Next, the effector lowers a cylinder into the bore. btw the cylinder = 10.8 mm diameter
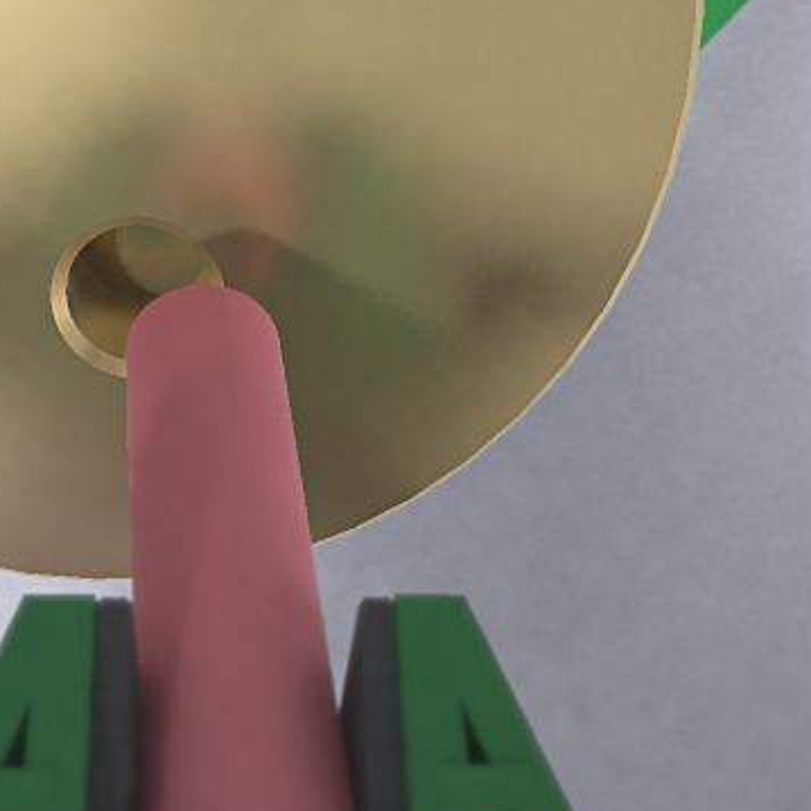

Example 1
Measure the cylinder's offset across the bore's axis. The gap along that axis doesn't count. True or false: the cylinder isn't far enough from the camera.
True
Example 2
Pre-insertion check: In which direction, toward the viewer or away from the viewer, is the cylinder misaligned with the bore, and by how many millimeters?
Toward the viewer, 0.9 mm
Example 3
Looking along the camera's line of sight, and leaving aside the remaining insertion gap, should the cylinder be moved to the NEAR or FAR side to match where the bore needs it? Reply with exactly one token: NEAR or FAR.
FAR
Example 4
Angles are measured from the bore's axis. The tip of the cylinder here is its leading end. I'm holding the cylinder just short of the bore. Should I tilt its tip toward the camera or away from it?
Away from the camera.
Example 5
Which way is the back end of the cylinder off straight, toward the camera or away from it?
Away from the camera, by 10°.
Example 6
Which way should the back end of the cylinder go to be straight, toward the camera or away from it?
Toward the camera, by 10°.
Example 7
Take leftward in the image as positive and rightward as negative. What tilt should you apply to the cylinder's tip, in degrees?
-4°
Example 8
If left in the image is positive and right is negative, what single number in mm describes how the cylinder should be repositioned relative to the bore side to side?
+4.9 mm
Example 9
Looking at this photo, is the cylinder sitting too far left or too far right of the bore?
It's sitting too far right.
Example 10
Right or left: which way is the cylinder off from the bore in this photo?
It's off to the right.
